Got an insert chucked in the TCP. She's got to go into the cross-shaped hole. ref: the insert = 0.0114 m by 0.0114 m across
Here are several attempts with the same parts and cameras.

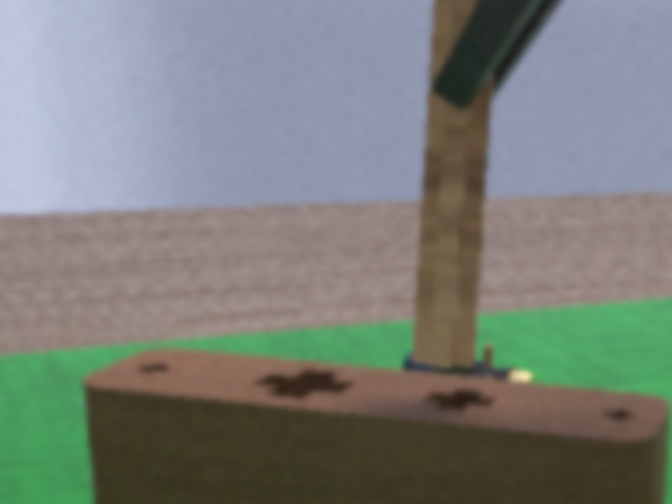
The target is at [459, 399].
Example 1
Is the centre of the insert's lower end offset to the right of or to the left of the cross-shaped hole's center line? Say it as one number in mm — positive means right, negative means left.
-3.1
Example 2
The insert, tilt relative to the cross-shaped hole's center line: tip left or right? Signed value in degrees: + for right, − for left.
-3.5
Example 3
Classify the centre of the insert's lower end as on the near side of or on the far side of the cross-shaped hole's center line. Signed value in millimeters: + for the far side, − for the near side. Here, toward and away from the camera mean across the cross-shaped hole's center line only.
-2.8

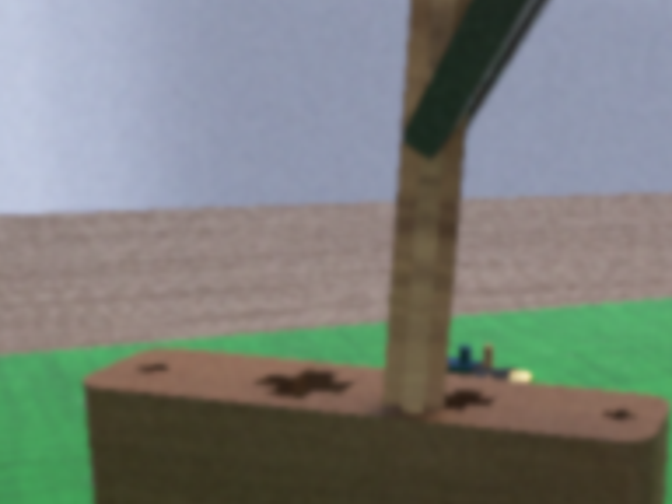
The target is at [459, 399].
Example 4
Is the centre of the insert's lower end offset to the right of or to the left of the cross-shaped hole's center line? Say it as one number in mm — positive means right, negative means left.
-8.8
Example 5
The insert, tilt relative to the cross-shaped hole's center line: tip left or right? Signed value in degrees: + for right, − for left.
-4.5
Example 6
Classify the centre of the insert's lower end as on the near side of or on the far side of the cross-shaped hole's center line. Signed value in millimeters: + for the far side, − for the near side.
-4.0

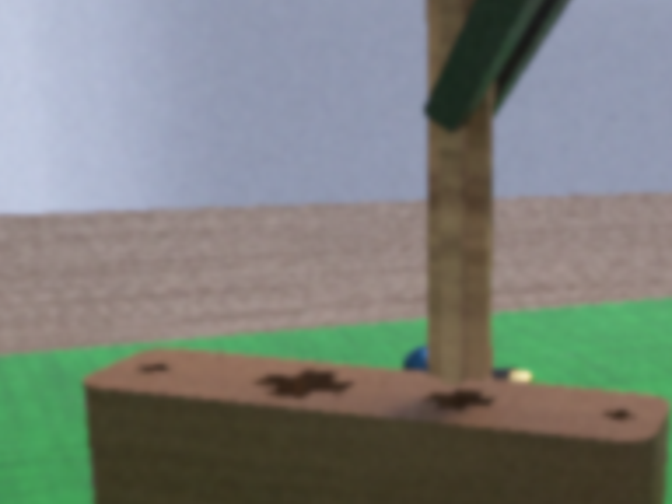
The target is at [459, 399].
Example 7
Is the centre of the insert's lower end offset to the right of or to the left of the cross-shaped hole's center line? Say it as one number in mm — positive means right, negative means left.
0.0
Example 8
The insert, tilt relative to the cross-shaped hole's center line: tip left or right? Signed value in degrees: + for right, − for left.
0.0
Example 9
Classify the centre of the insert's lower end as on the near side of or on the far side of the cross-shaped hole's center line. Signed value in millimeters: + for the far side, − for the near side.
0.0

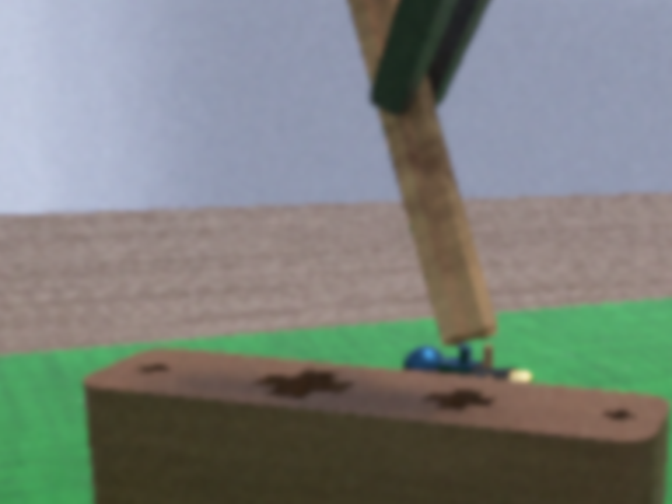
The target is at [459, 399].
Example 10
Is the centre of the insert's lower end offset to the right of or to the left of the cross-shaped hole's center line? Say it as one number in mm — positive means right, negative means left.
2.0
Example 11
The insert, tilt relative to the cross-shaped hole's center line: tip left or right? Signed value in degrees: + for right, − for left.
15.3
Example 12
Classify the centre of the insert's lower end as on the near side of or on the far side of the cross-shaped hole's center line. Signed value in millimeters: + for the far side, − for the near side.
1.7

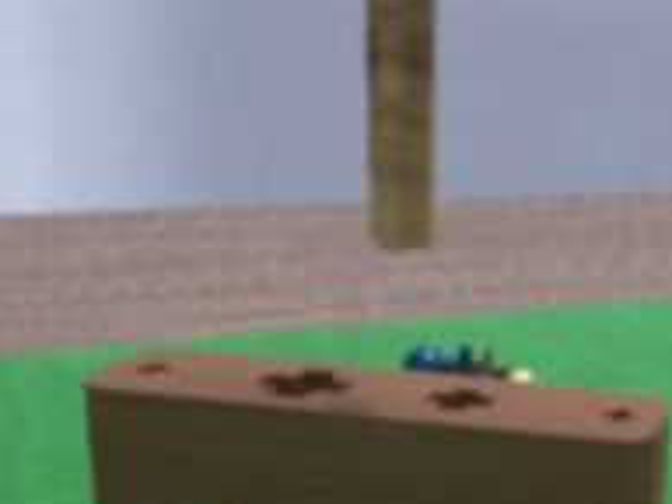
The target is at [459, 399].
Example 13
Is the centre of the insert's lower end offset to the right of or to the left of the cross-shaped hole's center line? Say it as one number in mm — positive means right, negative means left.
-10.6
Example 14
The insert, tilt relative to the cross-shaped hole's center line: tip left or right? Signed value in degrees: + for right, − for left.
-0.4
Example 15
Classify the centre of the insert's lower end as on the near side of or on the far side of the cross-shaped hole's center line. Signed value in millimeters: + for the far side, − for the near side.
4.3

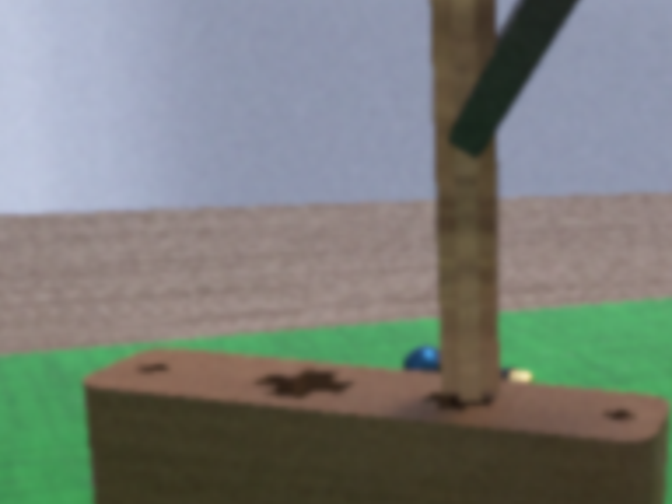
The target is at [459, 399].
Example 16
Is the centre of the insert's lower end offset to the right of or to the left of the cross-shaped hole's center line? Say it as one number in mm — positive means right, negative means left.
2.1
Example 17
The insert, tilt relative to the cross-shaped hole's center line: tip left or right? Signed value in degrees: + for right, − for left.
1.3
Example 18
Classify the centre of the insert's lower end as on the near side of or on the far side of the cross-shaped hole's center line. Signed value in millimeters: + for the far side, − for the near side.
4.3

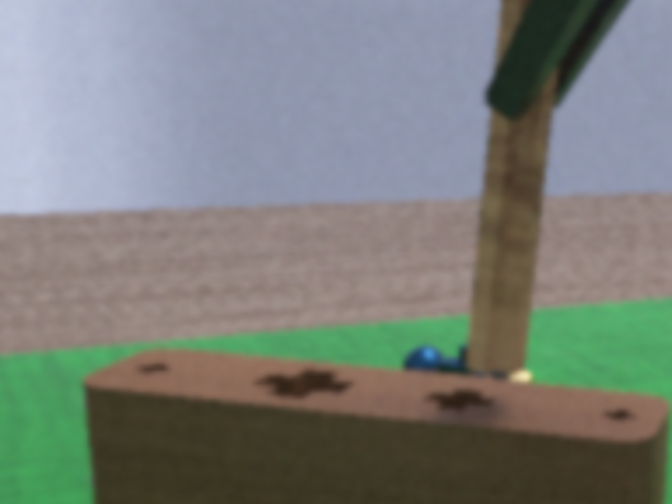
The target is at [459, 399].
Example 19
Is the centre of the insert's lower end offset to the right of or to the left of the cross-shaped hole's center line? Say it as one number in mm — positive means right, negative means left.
6.6
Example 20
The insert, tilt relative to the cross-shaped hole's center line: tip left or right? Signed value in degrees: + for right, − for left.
-5.1
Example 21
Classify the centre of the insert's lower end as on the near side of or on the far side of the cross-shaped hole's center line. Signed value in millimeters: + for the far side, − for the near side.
-2.4

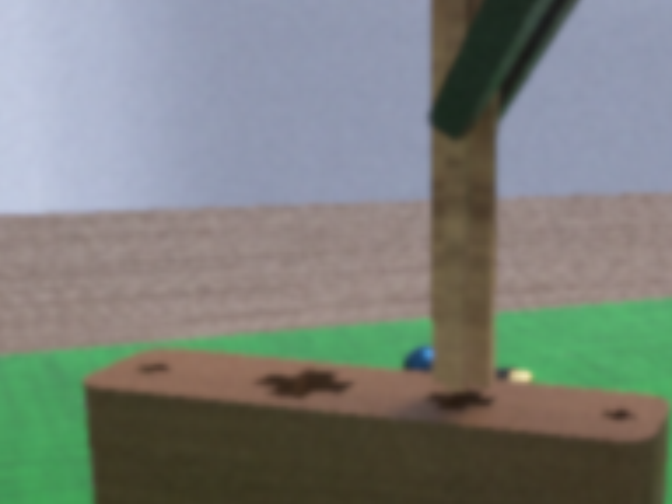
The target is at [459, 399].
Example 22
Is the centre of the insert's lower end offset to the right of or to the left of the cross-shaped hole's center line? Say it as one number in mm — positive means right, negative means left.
0.7
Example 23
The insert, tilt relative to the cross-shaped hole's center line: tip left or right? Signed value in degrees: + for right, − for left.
0.0
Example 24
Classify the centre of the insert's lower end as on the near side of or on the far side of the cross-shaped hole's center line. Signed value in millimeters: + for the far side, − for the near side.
-0.2
